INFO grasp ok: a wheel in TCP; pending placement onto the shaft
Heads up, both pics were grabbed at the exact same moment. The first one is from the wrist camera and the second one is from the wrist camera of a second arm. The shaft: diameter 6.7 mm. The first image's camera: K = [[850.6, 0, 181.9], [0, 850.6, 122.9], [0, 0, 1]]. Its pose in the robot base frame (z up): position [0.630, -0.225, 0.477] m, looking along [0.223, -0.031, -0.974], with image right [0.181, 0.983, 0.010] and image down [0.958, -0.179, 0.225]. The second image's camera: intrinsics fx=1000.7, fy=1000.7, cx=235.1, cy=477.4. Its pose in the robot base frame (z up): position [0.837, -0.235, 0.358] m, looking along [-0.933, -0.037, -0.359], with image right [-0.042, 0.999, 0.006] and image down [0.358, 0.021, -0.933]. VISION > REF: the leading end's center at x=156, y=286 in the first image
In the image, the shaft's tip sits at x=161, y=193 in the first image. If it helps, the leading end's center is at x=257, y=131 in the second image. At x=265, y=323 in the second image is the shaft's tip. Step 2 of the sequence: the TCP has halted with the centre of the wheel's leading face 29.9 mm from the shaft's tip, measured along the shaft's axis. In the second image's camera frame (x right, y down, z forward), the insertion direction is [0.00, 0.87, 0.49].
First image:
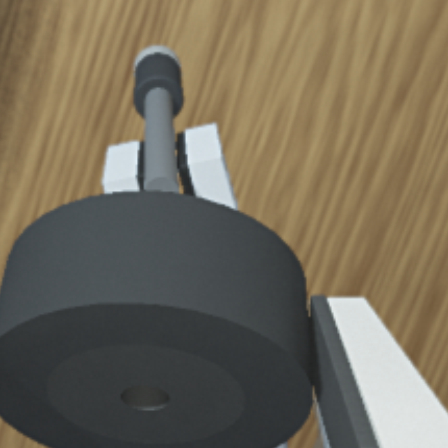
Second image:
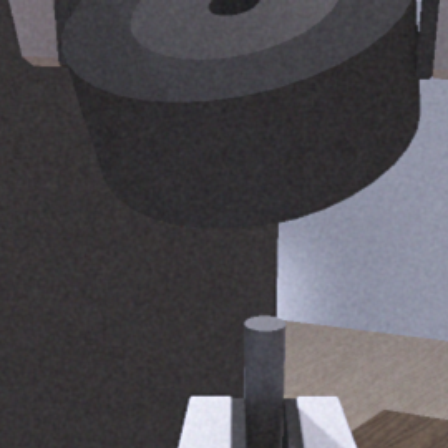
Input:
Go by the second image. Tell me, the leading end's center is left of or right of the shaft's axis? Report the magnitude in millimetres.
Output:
Left, 2 mm
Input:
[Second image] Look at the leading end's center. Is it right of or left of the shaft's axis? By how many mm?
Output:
Left, 2 mm
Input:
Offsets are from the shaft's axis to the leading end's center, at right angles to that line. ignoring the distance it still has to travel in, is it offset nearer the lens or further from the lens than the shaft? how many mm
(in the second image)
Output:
nearer the lens, 1 mm
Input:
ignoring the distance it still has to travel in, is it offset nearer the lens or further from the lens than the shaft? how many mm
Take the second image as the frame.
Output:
nearer the lens, 1 mm
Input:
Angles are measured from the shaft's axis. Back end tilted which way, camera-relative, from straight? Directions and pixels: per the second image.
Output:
Toward the camera.
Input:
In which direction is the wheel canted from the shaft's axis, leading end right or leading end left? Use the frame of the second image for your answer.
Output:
Right
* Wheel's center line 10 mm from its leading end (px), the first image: x=150, y=342
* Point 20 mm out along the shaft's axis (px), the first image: x=163, y=245
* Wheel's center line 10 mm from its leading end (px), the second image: x=245, y=66
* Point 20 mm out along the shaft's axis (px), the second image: x=267, y=197
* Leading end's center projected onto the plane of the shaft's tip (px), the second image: x=255, y=326
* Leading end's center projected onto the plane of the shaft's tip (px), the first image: x=154, y=200
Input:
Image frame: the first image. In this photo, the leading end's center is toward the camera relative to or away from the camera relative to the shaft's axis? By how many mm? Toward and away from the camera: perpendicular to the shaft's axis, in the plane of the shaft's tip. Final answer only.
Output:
Away, 2 mm
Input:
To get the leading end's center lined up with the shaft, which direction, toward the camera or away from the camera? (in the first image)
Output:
Toward
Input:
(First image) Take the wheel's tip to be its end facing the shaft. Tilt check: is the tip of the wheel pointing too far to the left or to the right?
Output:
right
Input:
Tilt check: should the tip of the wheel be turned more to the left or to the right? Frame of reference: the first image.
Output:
left
